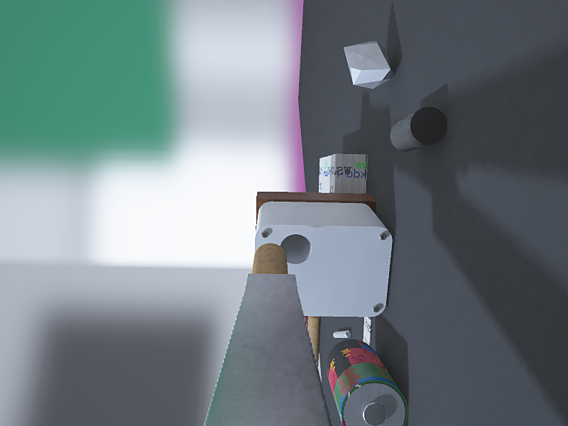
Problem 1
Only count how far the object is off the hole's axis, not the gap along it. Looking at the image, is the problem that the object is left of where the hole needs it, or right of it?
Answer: It's left of it.

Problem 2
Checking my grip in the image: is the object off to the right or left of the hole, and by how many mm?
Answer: Left, 14 mm

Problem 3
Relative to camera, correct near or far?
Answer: Far
